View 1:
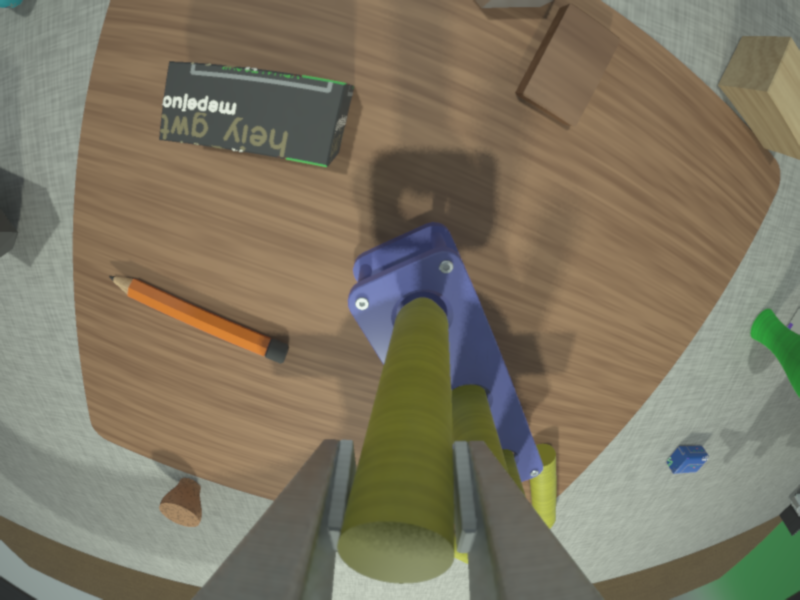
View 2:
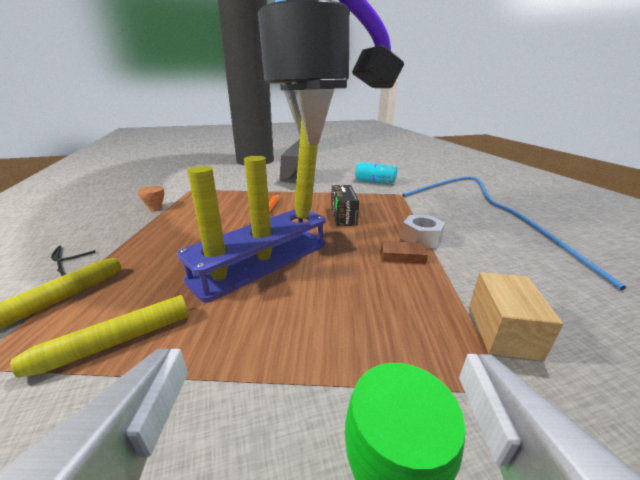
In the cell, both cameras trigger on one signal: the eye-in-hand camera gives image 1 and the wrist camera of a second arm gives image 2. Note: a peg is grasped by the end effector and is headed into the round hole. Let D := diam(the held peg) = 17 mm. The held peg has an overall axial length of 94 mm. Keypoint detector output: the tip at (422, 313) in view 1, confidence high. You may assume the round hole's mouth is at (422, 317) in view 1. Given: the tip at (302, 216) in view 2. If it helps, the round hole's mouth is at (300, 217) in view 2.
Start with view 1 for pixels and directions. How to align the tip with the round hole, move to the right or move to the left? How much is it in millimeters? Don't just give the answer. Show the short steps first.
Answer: Tip at (422, 313), round hole at (422, 317)
Gap along the axis ≈ 1.2 mm
Pushed straight in, it lands at (422, 311)
Its miss has a component of 0.9 px to the right
Scale that way ≈ 2.91 px/mm
Offset = 0.9 / 2.91 = 0.3 mm
Answer: 0.3 mm left
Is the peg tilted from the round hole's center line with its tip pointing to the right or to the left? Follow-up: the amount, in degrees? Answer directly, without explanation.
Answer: 6° right
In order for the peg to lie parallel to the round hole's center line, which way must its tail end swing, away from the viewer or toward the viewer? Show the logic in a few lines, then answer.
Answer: Tip at (422, 313)
50 mm back along its center line: (414, 395)
If it were straight, that would be at (439, 419)
The difference has a component of 24.9 px toward the viewer
At about 3.03 px/mm, that's 24.9 / 3.03 = 8.2 mm
Its tail end leans asin(8.2 / 50) = 9° that way, so its tip points away from the viewer
Answer: Away
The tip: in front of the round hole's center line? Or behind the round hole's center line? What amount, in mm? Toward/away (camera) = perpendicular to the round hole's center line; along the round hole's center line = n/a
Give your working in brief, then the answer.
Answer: View 1: tip at (422, 313), round hole at (422, 317)
View 2: tip at (302, 216), round hole at (300, 217)
Let g be the gap along the axis, d the offset away from view 1's camera, and s the offset to the right in view 1
s ≈ 0.3 mm
In view 1 it looks -1.3 mm out along the axis: 0.52 g + 0.85 d = -1.3
In view 2 it looks 1.4 mm out along the axis: 0.91 g - 0.17 d - 0.37 s = 1.4
Solving: g = 1.2 mm, d = -2.3 mm
Answer: 2.3 mm in front
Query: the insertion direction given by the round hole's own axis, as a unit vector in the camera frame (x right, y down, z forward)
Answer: [-0.03, -0.48, 0.88]
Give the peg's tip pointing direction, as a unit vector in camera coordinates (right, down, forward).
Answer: [0.09, -0.34, 0.93]
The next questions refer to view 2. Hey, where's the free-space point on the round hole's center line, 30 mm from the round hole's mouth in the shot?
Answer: (299, 189)
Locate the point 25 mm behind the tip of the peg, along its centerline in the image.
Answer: (304, 191)
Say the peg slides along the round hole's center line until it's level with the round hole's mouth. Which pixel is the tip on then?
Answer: (302, 217)
